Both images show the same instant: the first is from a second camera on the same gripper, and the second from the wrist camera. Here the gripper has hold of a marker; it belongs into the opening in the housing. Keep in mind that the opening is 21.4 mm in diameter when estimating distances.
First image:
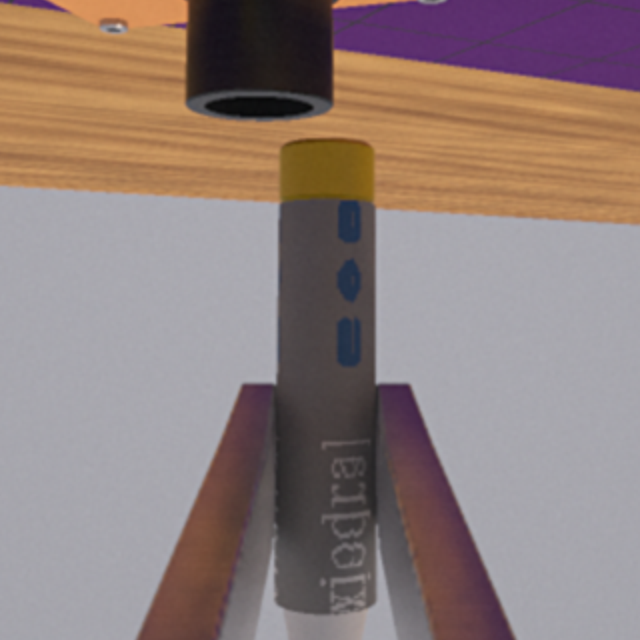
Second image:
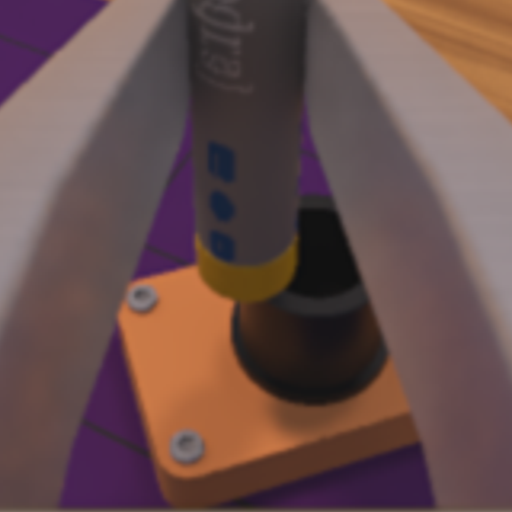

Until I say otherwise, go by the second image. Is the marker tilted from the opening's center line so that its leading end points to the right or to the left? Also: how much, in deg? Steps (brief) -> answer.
Leading end at (245, 264)
50 mm back along its center line: (247, 55)
If it were straight, that would be at (245, 55)
The difference has a component of 1.7 px to the right
At about 6.72 px/mm, that's 1.7 / 6.72 = 0.3 mm
Its tail end leans asin(0.3 / 50) = 0° that way
So: 0°
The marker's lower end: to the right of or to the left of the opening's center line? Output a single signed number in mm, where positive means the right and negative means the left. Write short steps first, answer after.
Leading end at (245, 264), opening at (315, 251)
Gap along the axis ≈ 9.0 mm
Pushed straight in, it lands at (245, 294)
Its miss has a component of 68.6 px to the left
Scale that way ≈ 5.41 px/mm
Offset = 68.6 / 5.41 = 12.7 mm
So: -12.7
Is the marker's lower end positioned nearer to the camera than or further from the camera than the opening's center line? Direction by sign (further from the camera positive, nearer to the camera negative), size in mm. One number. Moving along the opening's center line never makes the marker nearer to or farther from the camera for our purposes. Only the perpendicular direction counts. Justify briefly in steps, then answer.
The second image: leading end at (245, 264), opening at (315, 251)
The first image: leading end at (327, 145), opening at (259, 107)
Let g be the gap along the axis, d the offset away from the second image's camera, and s the offset to the right in the second image
s ≈ -12.7 mm
In the second image it looks -3.1 mm out along the axis: 0.62 g + 0.79 d + 0.04 s = -3.1
In the first image it looks 6.6 mm out along the axis: 0.98 g + 0.21 d = 6.6
Solving: g = 8.9 mm, d = -10.3 mm
So: -10.3
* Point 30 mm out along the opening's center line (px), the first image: (257, 263)
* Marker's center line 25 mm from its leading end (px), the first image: (326, 283)
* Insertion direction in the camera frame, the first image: [0.00, -0.99, 0.16]
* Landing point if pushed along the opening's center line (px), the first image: (327, 96)
